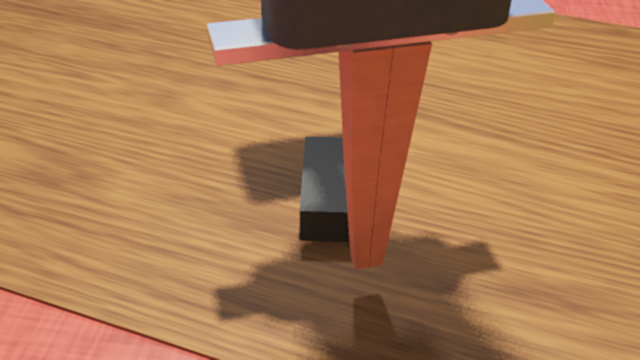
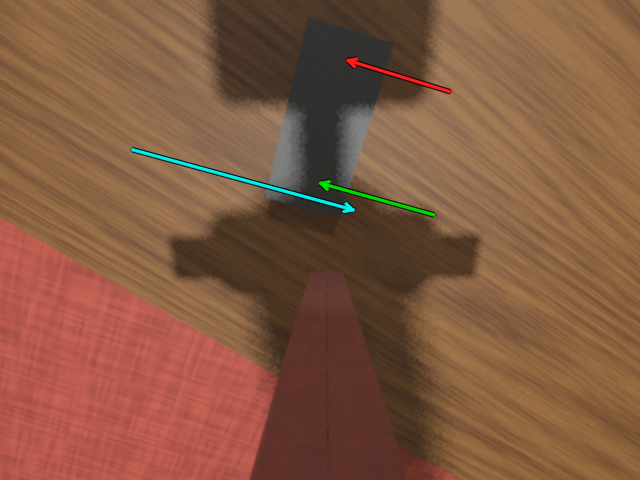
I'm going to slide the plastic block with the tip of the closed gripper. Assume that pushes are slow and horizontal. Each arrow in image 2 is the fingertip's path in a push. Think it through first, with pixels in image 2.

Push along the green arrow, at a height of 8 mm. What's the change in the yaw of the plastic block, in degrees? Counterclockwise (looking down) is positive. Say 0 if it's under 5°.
Center of mass: [325, 123]
Path: [433, 214] to [320, 183]
Looking along the push, its line passes 19 mm left of the center of mass.
Pushing on the left turns it clockwise.
Answer: -24
